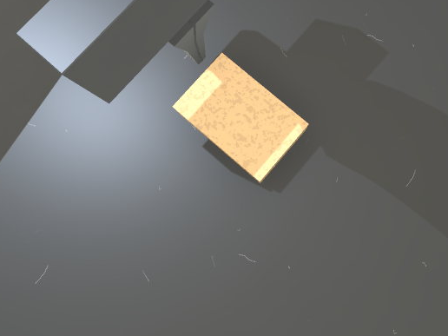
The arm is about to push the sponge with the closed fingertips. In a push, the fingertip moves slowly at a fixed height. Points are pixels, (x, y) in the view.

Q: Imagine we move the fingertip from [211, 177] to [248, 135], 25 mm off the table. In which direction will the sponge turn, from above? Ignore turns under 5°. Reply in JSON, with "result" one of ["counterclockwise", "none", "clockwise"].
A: {"result": "counterclockwise"}
